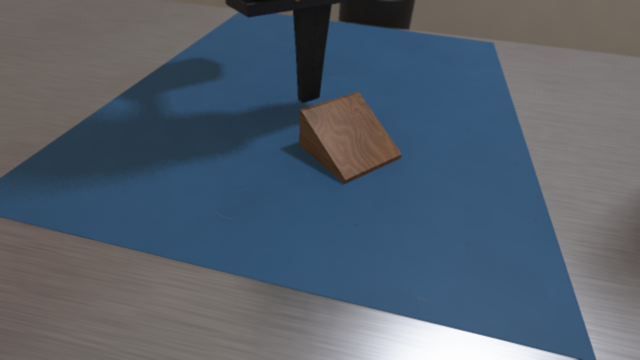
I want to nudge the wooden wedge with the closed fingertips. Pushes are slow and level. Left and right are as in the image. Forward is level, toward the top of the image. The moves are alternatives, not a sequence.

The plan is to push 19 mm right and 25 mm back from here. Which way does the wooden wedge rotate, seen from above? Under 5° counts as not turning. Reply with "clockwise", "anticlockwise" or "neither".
neither

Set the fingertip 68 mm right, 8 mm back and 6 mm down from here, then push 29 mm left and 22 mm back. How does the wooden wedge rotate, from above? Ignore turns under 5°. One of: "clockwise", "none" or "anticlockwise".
clockwise

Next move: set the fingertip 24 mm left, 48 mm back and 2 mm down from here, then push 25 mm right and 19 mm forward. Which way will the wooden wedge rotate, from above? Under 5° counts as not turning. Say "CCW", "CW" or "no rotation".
CW

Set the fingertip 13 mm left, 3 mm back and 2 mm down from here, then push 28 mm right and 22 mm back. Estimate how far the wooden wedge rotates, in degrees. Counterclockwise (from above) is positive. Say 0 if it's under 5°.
0

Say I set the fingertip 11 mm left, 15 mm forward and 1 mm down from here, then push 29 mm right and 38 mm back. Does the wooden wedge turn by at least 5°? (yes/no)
no

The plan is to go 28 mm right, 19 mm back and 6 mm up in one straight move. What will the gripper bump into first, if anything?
The wooden wedge
